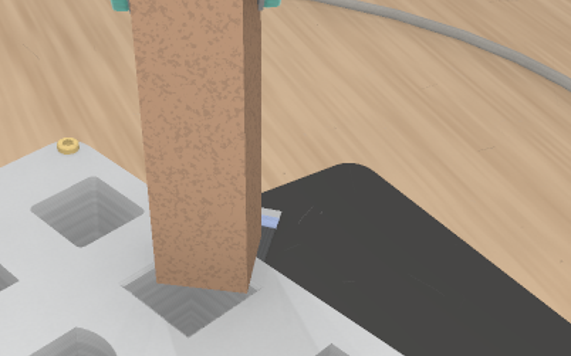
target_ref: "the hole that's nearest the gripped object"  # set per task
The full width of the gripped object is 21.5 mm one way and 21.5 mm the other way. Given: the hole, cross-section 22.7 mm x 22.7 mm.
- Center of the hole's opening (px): (190, 285)
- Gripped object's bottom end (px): (210, 257)
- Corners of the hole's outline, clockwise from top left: (123, 283), (192, 242), (257, 287), (188, 333)
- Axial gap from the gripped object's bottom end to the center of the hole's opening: 4.6 mm
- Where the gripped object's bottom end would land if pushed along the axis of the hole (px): (210, 271)
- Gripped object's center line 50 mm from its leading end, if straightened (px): (216, 77)
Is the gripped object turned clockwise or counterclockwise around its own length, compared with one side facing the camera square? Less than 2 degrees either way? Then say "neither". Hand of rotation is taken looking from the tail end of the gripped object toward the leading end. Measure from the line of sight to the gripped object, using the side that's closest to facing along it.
Clockwise
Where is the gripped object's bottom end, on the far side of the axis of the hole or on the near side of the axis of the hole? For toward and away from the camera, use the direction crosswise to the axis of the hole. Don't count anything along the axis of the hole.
Far side
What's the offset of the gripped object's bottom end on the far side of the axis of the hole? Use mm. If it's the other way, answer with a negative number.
5.0
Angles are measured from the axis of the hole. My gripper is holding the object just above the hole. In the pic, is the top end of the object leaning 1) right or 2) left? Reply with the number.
2
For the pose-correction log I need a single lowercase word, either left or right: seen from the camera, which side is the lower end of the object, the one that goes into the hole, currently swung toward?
right
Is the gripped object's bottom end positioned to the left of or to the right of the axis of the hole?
Right
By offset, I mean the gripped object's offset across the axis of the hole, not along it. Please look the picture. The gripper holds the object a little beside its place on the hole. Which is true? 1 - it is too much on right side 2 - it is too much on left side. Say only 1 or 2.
1
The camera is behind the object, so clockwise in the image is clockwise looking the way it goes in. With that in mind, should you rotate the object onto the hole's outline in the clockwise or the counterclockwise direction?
Rotate it in the clockwise direction.
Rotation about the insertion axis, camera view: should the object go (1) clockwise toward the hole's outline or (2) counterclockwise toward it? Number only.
1
